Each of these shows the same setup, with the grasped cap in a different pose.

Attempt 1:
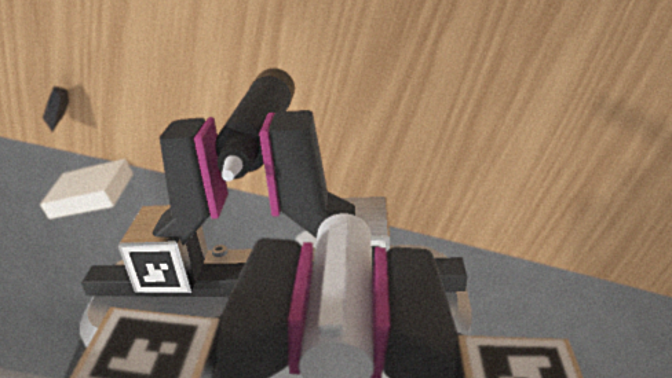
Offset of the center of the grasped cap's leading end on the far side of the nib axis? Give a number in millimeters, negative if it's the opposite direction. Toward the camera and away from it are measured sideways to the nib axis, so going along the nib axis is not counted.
4.3

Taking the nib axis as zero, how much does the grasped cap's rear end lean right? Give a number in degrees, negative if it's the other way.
0.0

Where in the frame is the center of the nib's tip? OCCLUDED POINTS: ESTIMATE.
[227, 175]

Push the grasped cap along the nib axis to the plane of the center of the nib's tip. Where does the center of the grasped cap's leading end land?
[345, 223]

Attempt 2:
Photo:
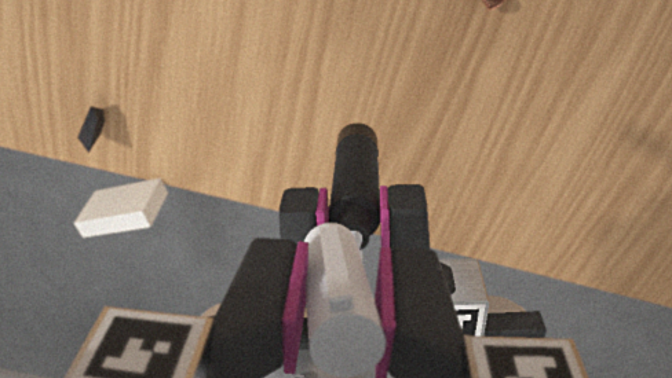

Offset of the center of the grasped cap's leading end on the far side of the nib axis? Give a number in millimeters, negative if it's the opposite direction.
-4.7

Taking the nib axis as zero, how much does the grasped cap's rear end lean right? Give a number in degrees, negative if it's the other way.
6.8

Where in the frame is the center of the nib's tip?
[353, 252]

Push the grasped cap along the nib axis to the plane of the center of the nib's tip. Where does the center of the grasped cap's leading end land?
[331, 233]

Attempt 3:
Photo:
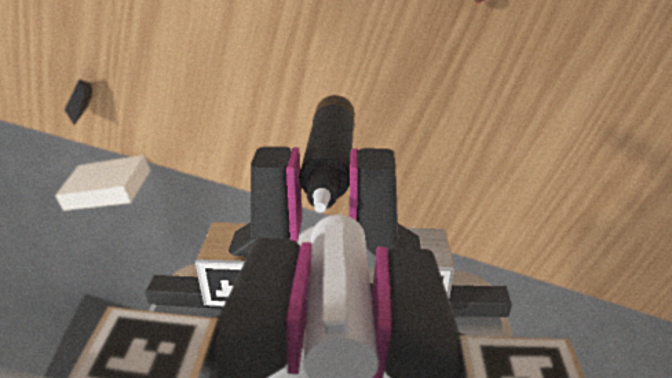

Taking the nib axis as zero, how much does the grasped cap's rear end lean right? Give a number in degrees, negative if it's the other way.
3.2

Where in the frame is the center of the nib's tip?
[320, 207]

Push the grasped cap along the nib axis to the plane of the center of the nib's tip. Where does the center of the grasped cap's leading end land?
[340, 209]

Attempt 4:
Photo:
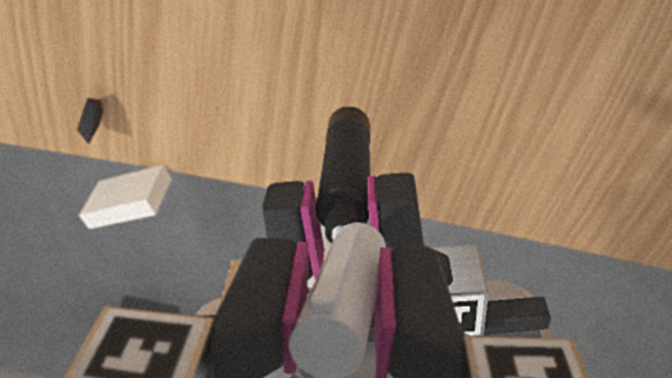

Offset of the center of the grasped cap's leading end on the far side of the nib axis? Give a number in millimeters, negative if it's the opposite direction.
-1.9

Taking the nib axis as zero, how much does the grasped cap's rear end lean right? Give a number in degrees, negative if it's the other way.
-7.1

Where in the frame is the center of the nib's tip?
[340, 249]

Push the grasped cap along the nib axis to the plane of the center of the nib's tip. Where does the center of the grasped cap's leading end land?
[359, 243]

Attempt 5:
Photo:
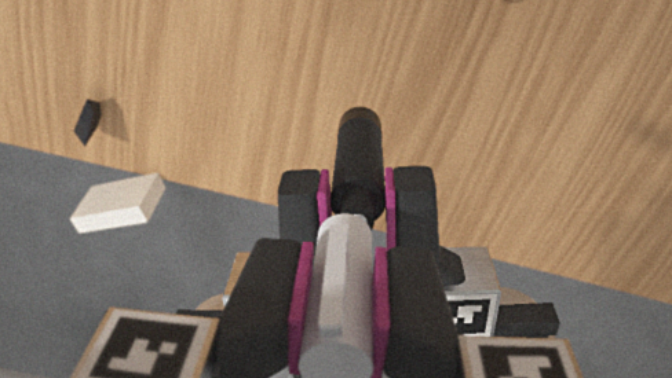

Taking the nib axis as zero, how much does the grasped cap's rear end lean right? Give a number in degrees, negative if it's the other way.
0.0

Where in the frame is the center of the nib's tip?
[356, 236]

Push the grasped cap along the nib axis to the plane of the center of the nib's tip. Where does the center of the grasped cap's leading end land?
[345, 235]

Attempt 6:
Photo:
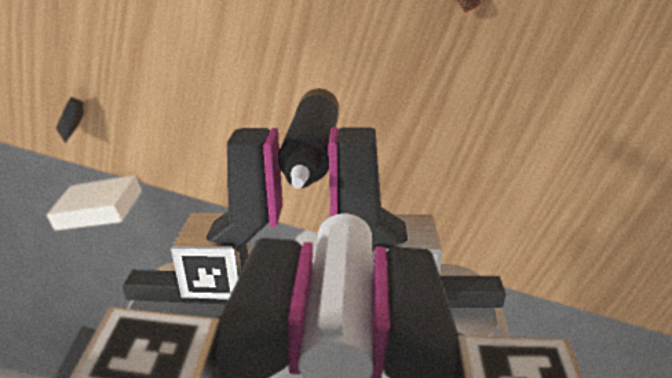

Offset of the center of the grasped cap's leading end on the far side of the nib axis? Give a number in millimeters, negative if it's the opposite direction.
6.4

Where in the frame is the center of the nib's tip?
[297, 183]

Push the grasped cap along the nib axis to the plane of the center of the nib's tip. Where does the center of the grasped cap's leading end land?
[346, 216]

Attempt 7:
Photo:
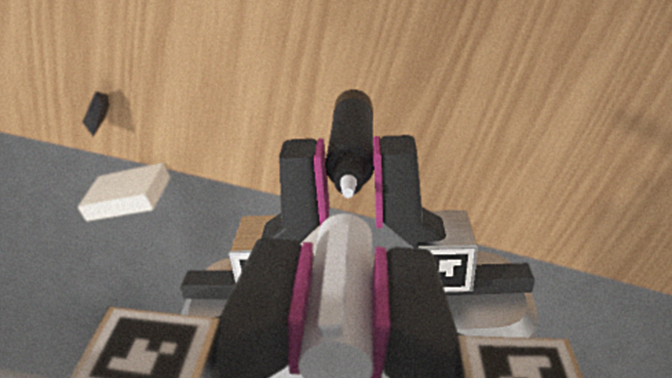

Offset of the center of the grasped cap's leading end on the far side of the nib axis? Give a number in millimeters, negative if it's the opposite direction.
0.0

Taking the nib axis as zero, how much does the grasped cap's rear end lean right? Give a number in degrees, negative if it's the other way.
0.0

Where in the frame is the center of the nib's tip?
[347, 193]

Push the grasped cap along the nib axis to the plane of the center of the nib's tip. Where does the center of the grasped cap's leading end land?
[347, 193]

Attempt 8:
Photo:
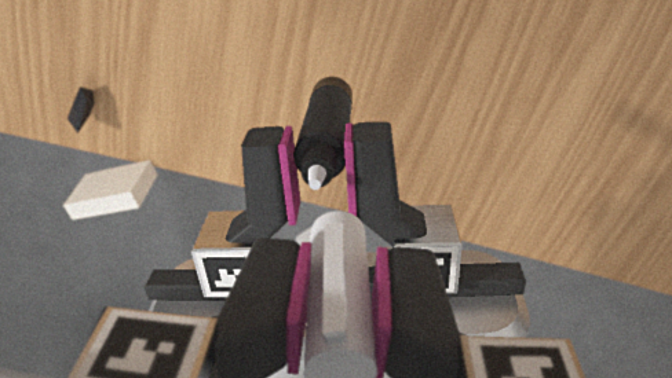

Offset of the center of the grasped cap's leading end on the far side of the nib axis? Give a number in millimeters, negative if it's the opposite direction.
5.9

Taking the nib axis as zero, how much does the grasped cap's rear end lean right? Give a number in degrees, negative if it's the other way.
3.7

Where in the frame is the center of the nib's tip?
[314, 184]

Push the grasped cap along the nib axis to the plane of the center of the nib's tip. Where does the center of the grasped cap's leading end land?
[339, 211]
